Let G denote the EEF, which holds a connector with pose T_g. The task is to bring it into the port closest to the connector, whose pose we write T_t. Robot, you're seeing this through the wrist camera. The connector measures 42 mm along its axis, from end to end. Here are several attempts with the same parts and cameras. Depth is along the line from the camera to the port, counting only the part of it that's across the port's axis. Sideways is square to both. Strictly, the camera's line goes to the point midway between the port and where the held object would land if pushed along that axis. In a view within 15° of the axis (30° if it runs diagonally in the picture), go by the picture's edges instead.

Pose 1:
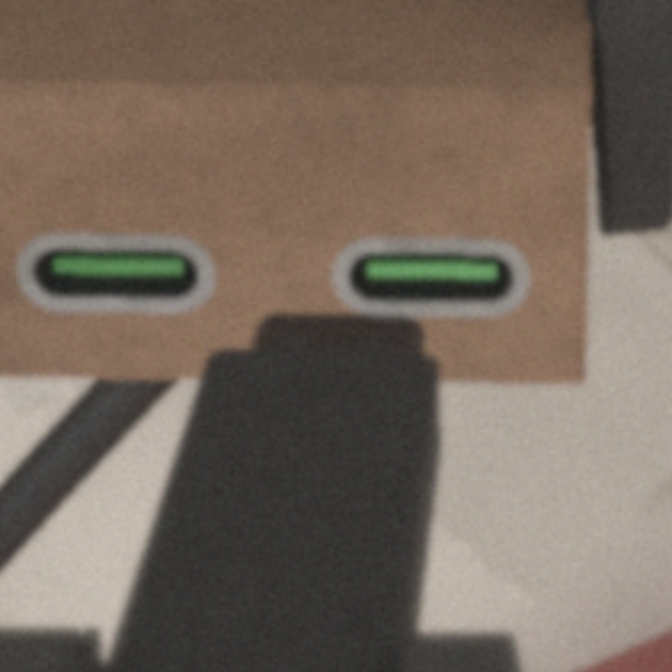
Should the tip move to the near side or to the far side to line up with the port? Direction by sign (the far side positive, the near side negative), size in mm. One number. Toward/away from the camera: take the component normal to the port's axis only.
0.1

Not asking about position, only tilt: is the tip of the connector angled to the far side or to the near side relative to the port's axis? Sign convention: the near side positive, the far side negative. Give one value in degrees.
0

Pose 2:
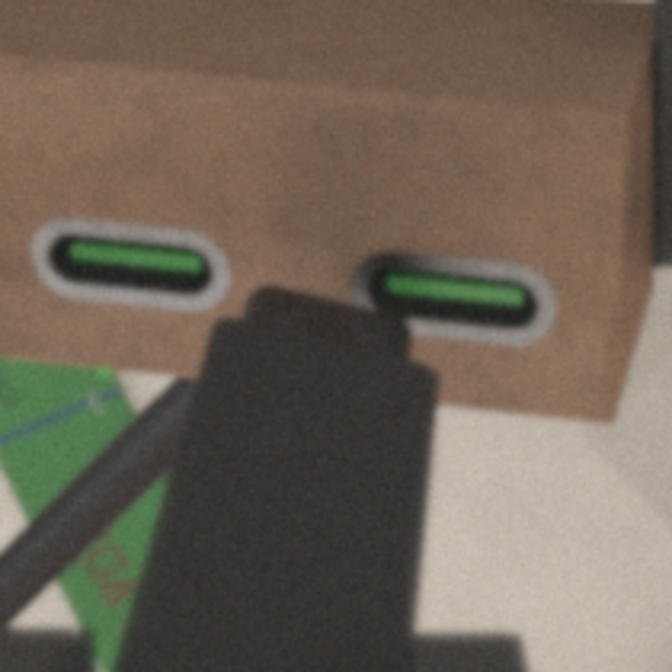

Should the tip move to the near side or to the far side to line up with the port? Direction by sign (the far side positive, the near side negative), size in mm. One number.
-3.0

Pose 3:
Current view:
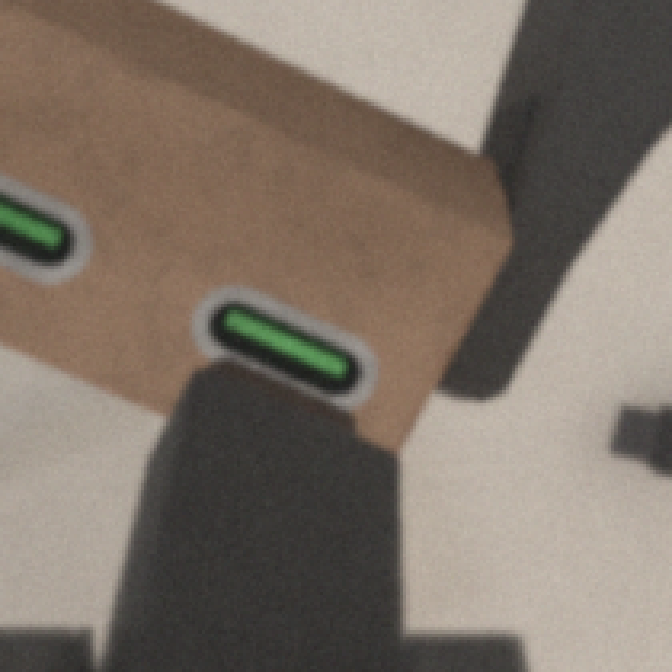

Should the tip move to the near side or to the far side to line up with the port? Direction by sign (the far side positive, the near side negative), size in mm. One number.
0.1

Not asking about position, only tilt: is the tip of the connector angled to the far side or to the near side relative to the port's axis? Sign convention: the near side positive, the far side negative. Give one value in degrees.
0

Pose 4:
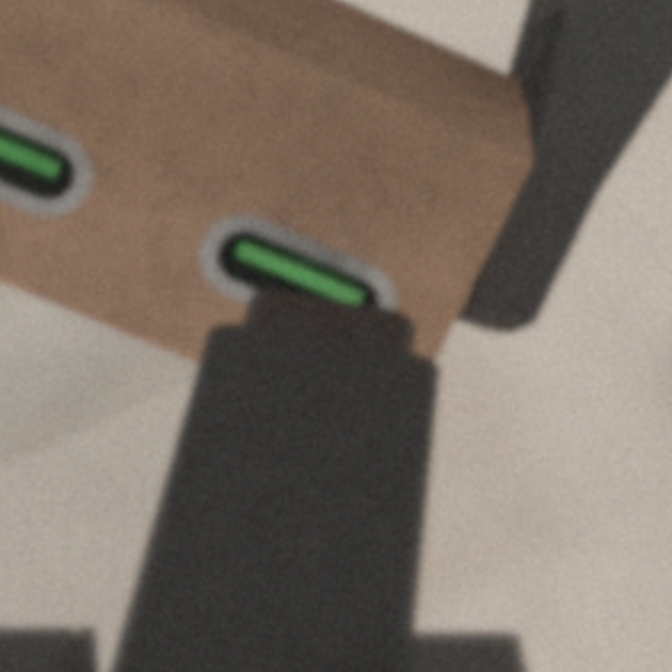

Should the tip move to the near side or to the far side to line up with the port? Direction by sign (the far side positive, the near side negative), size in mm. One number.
-0.3

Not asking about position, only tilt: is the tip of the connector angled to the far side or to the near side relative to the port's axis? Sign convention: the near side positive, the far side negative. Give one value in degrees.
7

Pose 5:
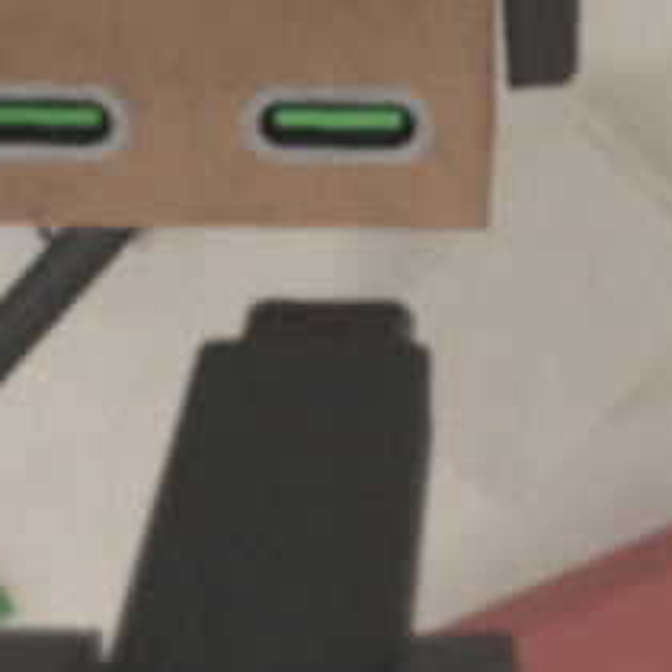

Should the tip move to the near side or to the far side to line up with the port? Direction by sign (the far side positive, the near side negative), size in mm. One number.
-3.3

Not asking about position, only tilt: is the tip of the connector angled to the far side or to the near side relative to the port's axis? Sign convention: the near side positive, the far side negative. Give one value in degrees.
0

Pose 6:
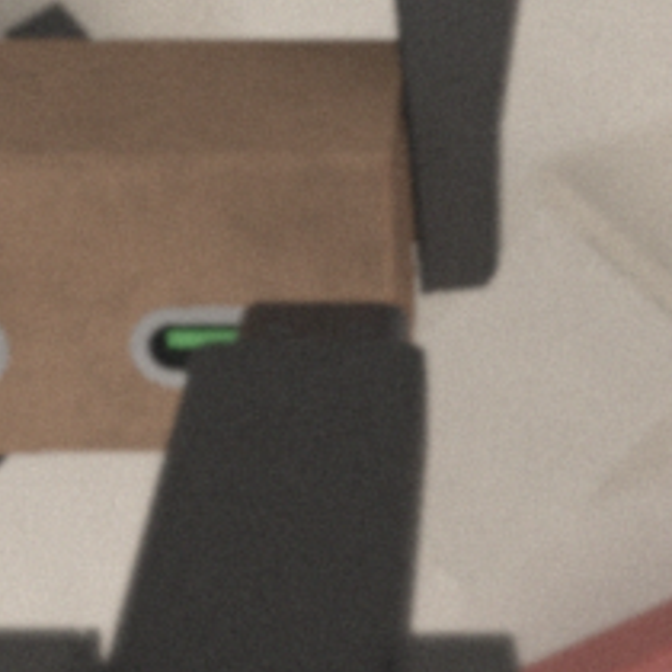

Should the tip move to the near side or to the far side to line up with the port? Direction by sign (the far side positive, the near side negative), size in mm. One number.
3.9

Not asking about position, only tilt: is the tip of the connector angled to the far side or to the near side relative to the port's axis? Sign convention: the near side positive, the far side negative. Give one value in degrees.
0

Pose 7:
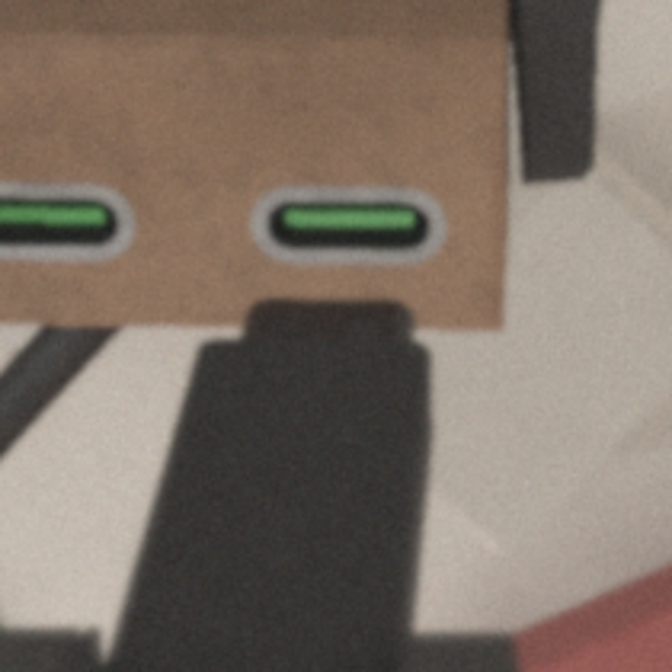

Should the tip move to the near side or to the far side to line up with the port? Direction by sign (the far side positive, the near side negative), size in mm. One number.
0.0

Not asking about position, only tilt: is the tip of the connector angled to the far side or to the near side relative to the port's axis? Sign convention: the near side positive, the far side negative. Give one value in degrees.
0

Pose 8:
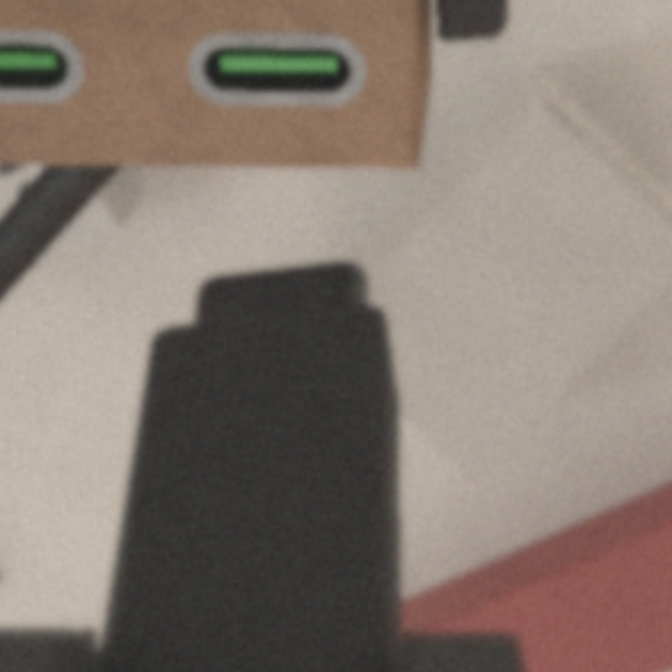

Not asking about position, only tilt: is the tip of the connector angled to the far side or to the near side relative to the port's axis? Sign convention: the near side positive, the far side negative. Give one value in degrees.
2
